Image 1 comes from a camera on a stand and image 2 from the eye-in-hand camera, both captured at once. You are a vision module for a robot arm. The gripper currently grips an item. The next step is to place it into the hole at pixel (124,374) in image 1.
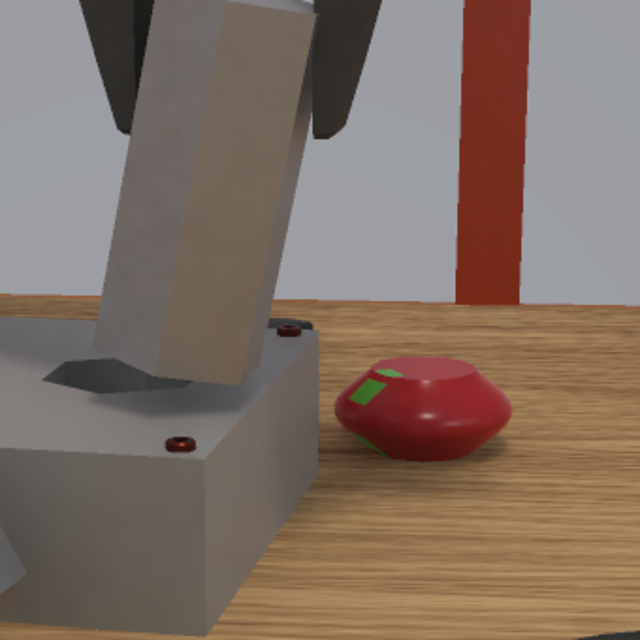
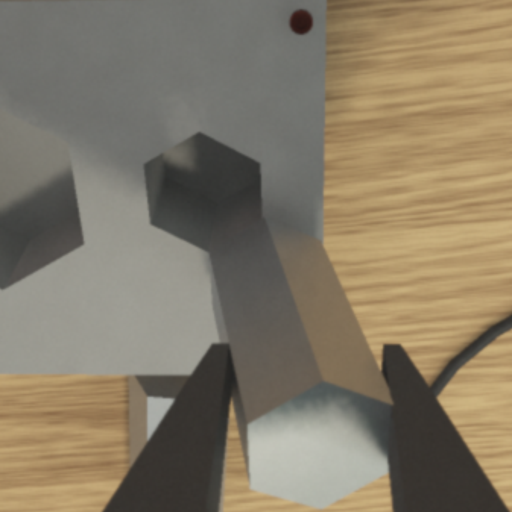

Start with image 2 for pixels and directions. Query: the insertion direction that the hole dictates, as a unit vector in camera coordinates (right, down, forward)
[0.05, -0.56, 0.83]
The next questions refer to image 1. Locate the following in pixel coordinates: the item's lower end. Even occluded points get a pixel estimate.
(176, 357)
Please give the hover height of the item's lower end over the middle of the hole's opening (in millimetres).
8.2 mm
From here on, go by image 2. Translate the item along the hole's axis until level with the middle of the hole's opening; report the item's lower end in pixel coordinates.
(267, 258)
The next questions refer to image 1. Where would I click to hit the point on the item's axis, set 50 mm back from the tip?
(228, 88)
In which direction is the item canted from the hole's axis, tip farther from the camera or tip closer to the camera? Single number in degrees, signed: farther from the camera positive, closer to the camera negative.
3
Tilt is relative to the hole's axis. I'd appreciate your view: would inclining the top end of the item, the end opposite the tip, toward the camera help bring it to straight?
No
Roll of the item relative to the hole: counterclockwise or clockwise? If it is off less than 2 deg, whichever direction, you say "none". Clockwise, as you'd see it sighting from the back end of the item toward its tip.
none
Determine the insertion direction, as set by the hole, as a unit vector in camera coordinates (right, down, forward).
[0.01, 0.95, 0.31]
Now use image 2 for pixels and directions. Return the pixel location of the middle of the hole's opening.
(203, 194)
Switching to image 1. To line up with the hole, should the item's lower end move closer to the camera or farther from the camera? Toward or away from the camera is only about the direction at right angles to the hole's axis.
Farther
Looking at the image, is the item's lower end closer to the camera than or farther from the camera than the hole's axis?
Closer
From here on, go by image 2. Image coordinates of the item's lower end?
(266, 274)
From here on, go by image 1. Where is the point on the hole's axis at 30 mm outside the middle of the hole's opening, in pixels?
(121, 221)
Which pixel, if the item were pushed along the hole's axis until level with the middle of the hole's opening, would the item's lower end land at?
(177, 400)
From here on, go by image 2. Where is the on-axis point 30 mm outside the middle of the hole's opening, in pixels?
(190, 254)
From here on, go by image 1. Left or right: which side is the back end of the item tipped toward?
Right
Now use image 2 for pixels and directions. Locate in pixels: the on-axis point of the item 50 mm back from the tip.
(305, 395)
